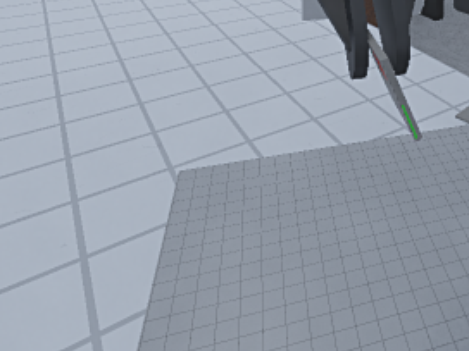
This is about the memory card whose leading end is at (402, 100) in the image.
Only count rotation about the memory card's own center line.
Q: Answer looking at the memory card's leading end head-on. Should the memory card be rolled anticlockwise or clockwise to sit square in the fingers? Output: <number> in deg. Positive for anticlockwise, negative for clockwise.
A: -22.4
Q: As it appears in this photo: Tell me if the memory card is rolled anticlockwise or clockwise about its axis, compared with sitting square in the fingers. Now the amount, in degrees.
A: 22.4° anticlockwise
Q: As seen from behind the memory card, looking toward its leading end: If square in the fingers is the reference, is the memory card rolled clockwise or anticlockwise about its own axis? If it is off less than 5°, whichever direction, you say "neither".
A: Clockwise
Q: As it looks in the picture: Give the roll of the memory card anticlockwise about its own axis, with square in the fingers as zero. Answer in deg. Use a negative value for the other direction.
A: +22.4
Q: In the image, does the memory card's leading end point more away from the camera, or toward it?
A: Toward
